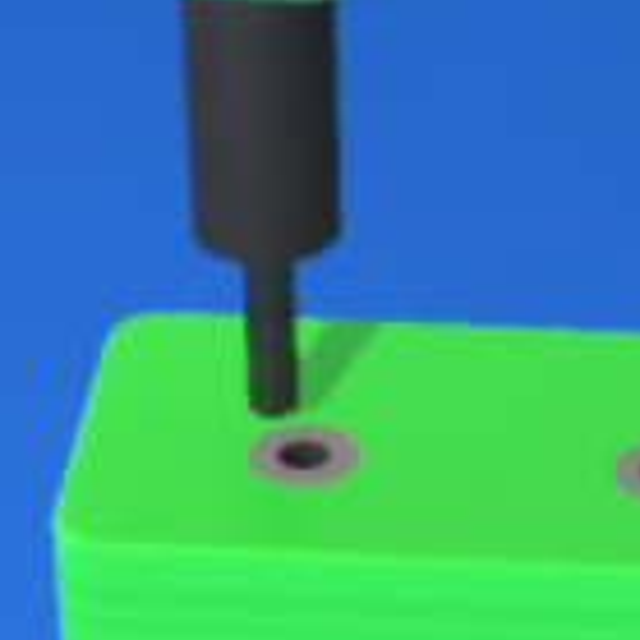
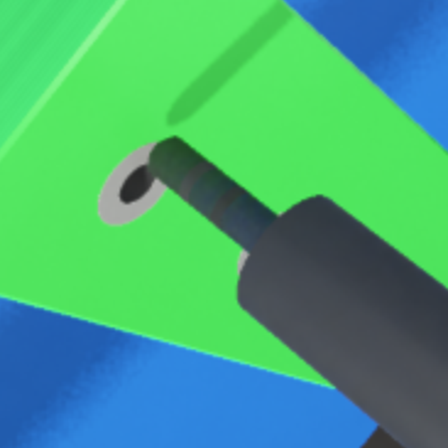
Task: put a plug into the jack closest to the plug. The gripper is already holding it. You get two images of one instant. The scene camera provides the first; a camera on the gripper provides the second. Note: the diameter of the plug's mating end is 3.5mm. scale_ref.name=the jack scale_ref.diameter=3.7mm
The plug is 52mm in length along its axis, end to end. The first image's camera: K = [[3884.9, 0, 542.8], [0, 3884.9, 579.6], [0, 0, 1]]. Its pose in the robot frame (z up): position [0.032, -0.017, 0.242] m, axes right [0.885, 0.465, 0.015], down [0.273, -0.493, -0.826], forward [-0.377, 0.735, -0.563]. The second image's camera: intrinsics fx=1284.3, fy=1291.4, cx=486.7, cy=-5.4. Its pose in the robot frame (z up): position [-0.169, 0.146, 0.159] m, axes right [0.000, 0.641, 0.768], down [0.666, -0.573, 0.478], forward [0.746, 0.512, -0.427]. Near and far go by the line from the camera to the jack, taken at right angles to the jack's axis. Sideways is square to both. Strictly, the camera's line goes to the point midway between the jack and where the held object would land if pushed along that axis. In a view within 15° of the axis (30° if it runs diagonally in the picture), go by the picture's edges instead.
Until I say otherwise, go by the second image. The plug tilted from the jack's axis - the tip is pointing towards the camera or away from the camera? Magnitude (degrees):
1° away

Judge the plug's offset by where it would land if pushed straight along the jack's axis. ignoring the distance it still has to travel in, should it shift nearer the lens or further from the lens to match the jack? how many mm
further from the lens, 2.7 mm

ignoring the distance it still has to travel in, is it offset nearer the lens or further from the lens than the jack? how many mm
nearer the lens, 2.7 mm
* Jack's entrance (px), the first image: (304, 455)
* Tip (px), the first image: (274, 409)
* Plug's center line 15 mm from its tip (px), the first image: (266, 215)
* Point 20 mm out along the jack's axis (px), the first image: (298, 193)
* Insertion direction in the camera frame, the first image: [-0.01, 0.83, 0.56]
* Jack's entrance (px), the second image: (137, 183)
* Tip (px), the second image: (161, 151)
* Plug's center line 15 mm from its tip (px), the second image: (297, 261)
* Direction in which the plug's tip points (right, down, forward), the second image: [-0.77, -0.47, 0.44]
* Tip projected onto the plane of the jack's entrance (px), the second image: (148, 141)
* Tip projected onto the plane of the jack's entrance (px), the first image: (274, 428)
